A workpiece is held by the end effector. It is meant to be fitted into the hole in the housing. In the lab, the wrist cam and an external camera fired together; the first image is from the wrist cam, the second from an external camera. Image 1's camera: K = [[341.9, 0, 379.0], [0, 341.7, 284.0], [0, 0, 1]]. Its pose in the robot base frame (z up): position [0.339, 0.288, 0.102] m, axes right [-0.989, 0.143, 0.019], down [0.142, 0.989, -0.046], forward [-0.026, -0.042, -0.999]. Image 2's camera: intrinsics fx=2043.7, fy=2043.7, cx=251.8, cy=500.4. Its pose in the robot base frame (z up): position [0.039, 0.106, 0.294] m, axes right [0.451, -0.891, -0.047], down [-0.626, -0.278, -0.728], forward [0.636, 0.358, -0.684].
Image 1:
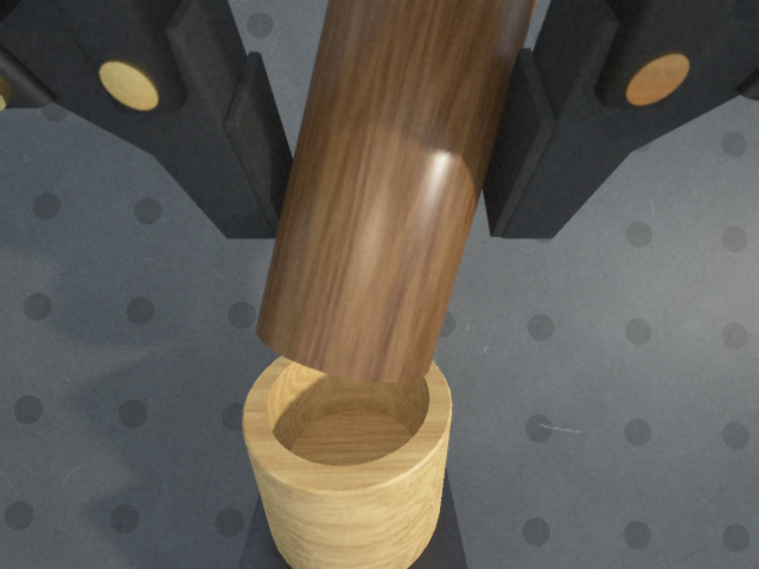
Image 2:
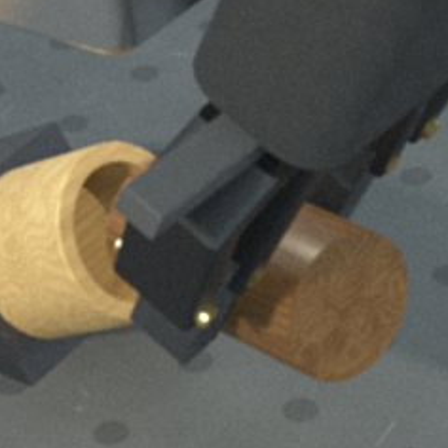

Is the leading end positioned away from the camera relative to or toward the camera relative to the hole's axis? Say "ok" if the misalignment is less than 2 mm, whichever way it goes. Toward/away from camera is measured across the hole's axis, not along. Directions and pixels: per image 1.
ok
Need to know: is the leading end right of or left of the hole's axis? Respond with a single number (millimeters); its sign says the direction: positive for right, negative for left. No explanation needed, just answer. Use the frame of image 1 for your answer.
0.0
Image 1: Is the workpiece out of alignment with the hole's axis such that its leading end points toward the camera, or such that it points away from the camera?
Toward
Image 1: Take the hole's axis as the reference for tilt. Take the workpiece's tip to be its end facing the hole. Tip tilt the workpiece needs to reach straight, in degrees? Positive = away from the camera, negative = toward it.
+18°
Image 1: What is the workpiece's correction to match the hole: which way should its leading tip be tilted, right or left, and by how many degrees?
Right, 18 degrees
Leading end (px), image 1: x=345, y=341
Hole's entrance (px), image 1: x=349, y=391
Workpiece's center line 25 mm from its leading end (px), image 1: x=381, y=203
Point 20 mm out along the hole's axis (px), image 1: x=343, y=303
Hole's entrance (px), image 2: x=128, y=231
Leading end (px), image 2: x=165, y=223
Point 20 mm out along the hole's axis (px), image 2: x=190, y=216
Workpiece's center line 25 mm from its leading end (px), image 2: x=238, y=256
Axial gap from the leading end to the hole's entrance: 12.0 mm
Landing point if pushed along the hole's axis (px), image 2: x=128, y=232
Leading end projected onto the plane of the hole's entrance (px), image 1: x=349, y=391
